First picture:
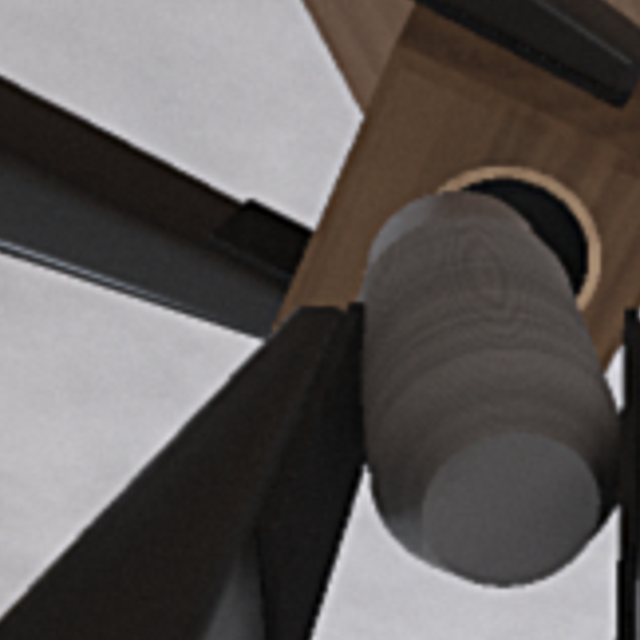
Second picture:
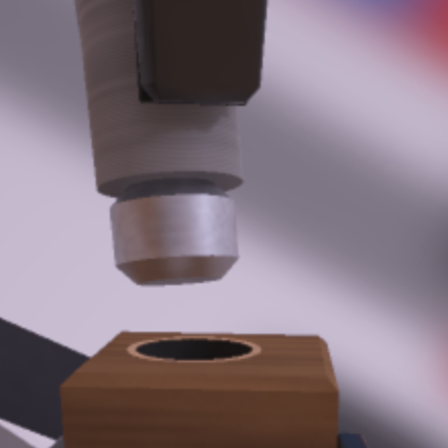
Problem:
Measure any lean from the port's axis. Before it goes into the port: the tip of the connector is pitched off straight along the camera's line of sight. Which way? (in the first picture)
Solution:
Away from the lens
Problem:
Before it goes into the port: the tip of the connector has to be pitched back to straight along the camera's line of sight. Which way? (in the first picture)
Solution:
Toward the lens
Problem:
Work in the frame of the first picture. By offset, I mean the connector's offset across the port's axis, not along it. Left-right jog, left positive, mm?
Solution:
-5.5 mm
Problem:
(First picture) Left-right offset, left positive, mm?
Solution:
5.5 mm
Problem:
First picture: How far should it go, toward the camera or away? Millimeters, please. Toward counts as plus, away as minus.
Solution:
-2.7 mm
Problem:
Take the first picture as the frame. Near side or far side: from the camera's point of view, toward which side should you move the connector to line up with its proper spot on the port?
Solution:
Far side
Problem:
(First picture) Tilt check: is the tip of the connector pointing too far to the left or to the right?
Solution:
left
